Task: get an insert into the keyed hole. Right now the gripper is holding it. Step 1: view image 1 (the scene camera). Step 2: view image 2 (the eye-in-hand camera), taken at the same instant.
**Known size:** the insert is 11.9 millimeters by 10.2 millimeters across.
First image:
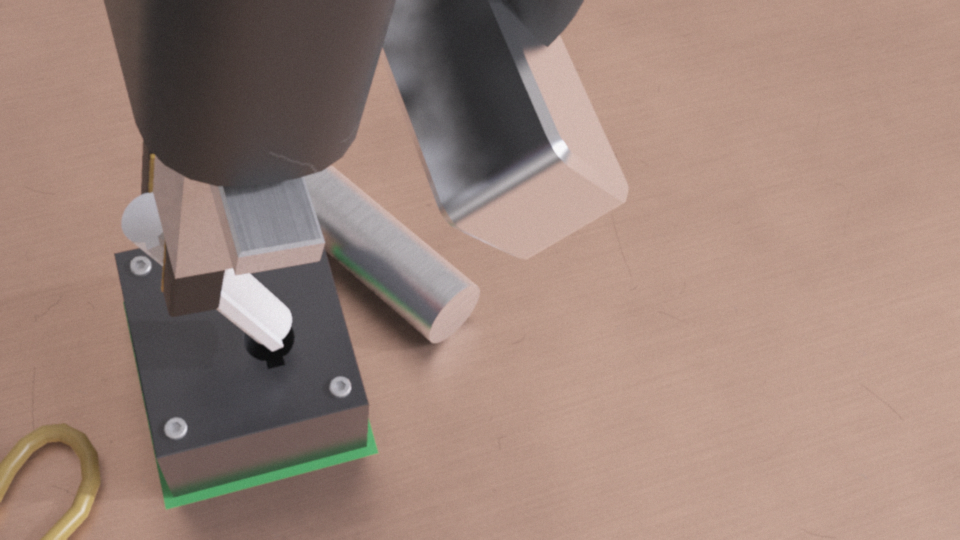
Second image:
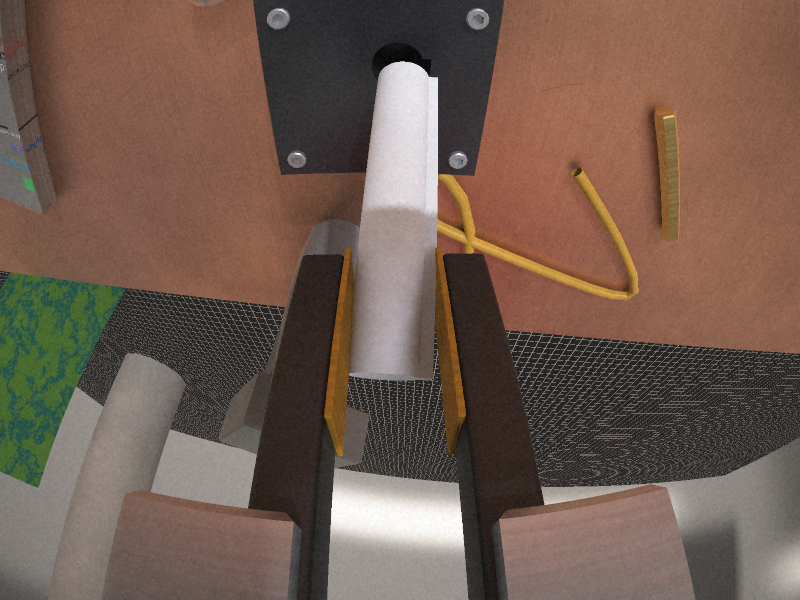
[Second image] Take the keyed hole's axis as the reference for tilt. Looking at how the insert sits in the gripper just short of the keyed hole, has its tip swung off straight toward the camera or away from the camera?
Its tip has swung 20° toward the camera.
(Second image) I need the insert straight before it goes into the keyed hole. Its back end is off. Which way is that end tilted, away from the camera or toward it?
Away from the camera.
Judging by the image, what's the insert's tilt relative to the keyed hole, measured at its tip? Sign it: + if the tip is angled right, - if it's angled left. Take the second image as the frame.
5°
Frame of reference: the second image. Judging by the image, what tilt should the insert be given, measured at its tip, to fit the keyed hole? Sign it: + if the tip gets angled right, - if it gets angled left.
-5°
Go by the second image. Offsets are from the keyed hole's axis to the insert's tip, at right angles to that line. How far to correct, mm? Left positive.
1.2 mm
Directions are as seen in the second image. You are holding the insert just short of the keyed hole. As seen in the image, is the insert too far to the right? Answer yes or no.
Yes
